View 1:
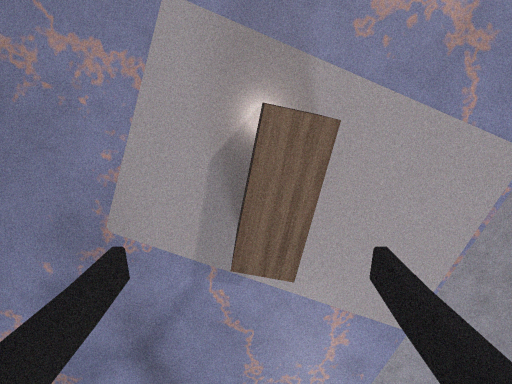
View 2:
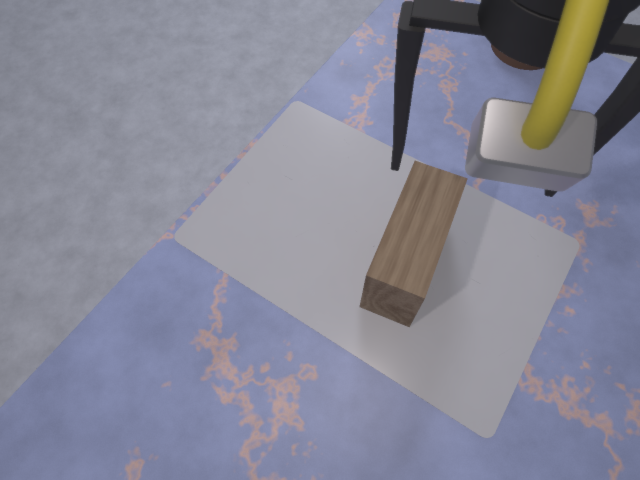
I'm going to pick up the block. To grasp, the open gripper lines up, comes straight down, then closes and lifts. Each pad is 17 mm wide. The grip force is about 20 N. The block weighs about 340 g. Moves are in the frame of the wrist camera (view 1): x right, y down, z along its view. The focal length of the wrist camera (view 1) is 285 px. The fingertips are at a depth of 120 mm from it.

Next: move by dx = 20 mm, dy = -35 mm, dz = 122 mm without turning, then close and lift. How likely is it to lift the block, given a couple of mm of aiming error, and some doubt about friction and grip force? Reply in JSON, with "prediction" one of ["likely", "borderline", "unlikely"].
{"prediction": "likely"}

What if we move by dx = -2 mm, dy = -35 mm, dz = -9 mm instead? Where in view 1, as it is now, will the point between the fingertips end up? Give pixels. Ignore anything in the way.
(243, 181)

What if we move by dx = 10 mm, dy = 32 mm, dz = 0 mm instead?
(273, 339)

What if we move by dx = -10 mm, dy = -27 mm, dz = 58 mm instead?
(235, 197)

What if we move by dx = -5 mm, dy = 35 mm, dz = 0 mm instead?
(236, 345)

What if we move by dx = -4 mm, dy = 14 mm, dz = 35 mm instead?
(243, 272)

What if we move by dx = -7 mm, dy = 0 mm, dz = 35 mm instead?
(237, 247)
